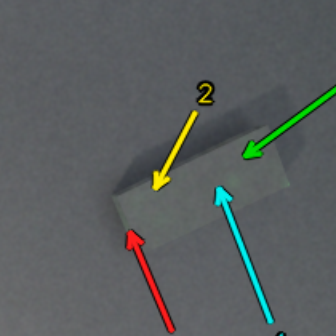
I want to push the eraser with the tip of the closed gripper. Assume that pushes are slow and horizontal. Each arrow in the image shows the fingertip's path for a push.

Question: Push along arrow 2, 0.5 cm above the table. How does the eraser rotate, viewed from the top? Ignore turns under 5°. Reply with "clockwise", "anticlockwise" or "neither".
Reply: anticlockwise
